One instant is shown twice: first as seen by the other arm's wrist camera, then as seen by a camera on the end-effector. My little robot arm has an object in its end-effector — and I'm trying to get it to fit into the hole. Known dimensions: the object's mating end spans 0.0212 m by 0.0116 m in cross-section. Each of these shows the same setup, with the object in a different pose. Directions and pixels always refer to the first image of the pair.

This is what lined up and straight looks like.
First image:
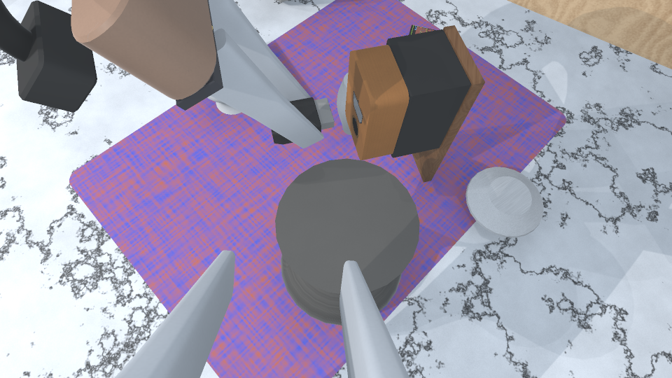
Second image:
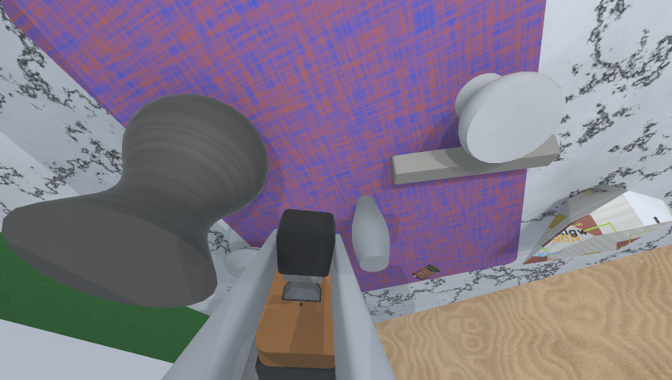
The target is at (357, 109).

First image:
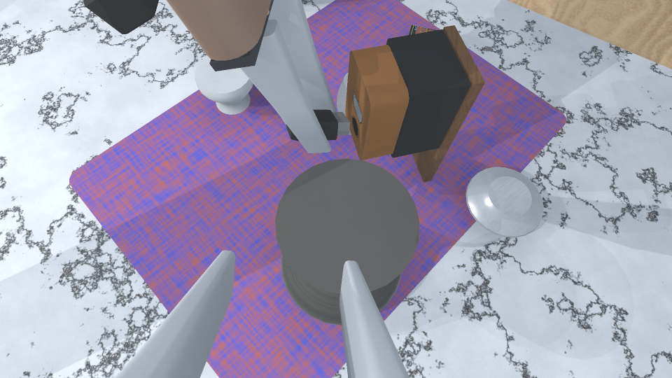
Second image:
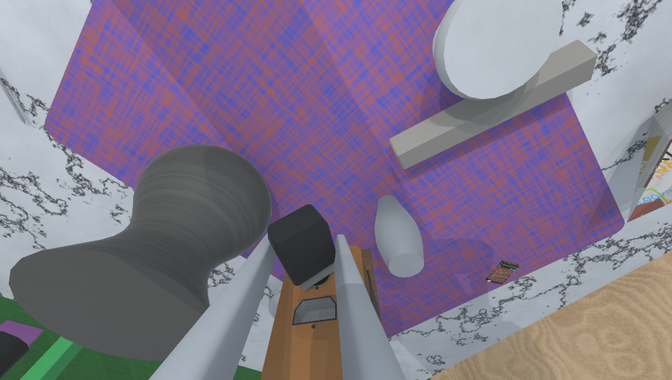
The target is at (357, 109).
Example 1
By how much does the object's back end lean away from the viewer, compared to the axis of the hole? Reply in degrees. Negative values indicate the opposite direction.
-6
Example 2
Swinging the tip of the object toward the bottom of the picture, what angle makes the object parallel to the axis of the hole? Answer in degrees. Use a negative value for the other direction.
-9
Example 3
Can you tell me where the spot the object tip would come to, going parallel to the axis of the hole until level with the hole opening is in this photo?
(355, 122)
